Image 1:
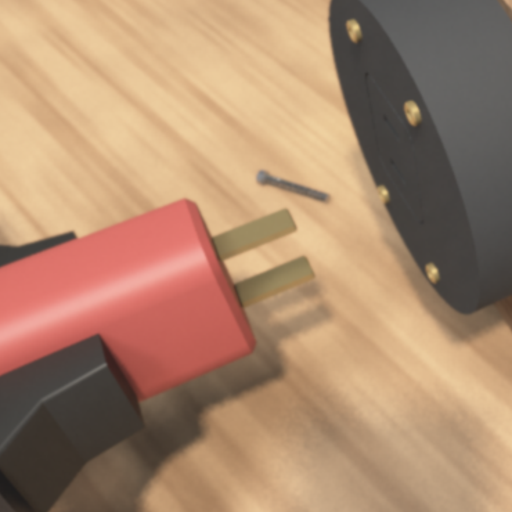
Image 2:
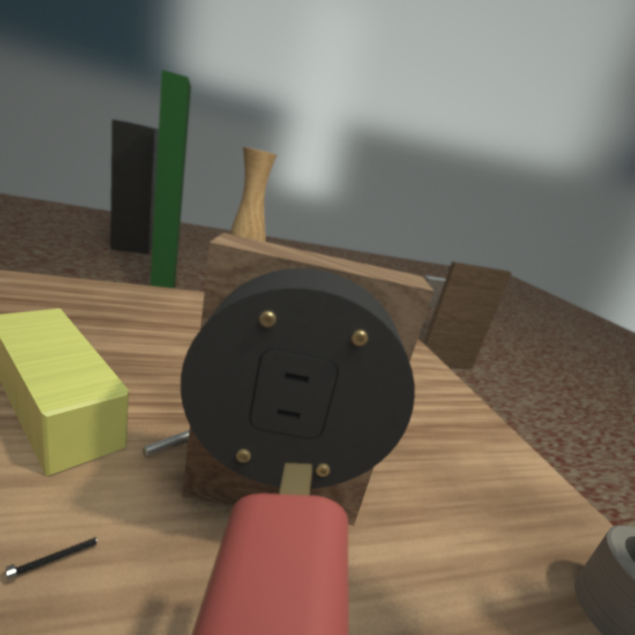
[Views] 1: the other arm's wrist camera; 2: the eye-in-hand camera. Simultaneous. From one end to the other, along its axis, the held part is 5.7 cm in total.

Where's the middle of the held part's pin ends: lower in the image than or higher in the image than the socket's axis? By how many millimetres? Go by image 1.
lower, 10.0 mm
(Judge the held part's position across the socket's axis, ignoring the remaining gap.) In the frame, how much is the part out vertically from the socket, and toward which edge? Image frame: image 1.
10.0 mm, toward the bottom edge
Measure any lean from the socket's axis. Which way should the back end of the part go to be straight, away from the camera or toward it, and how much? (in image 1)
Toward the camera, 3 degrees.
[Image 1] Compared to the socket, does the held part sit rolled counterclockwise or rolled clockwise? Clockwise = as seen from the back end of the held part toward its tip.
counterclockwise
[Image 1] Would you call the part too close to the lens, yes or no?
No
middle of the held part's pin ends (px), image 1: (302, 243)
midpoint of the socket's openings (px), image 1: (394, 150)
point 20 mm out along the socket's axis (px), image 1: (300, 187)
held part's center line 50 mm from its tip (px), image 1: (41, 349)
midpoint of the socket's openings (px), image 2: (292, 396)
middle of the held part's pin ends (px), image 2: (299, 485)
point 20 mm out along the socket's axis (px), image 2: (285, 442)
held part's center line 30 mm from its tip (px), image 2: (280, 620)
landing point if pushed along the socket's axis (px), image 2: (304, 424)
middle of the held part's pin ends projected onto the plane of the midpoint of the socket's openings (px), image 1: (410, 197)
